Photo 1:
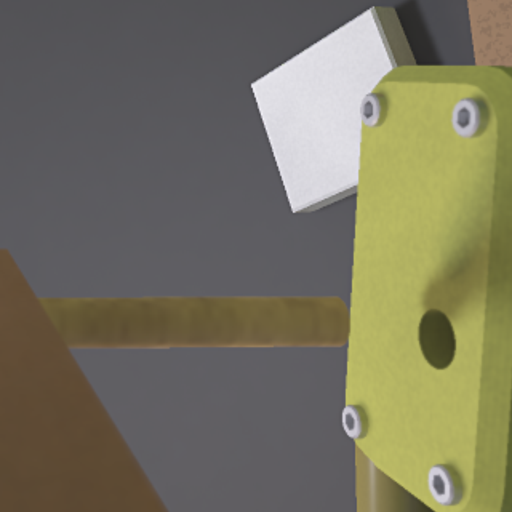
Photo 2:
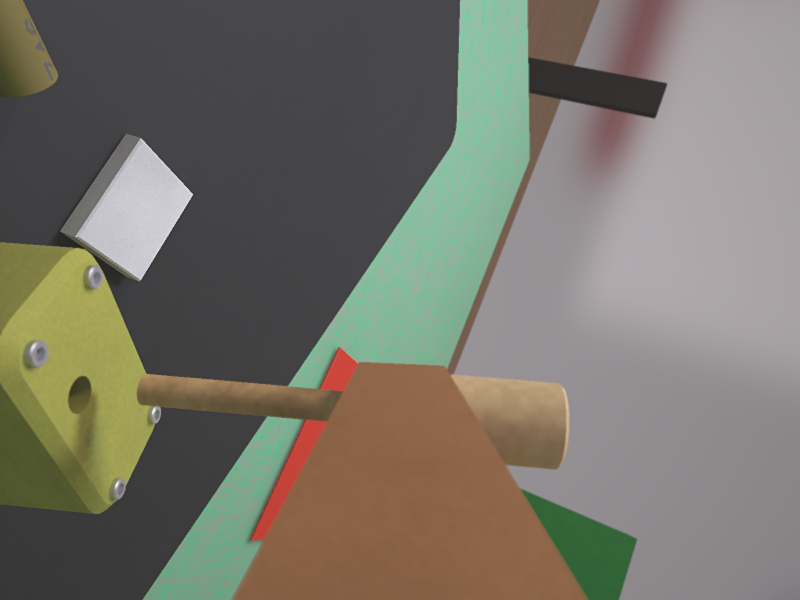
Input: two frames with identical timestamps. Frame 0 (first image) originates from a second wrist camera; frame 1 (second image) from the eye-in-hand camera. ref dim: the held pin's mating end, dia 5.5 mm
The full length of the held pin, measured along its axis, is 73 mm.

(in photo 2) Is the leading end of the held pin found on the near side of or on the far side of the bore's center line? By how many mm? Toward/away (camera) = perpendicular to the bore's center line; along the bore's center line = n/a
2.8 mm to the far side
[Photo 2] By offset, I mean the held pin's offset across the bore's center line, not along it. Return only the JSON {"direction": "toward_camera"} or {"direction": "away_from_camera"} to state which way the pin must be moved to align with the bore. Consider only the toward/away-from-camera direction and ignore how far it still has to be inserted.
{"direction": "toward_camera"}
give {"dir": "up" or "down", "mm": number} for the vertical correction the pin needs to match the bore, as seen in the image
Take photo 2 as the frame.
{"dir": "down", "mm": 1.9}
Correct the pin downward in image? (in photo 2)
Yes
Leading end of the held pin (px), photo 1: x=337, y=321
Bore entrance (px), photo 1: x=436, y=339
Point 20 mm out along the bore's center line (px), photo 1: x=262, y=340
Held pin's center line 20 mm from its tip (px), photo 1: x=165, y=322
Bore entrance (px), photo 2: x=80, y=394
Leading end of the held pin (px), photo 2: x=144, y=389
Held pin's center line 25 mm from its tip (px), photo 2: x=283, y=401
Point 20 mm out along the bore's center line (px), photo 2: x=192, y=404
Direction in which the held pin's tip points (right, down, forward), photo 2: [-1.00, -0.08, 0.05]
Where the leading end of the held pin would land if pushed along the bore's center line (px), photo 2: x=91, y=384
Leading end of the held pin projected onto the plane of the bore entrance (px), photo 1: x=419, y=320
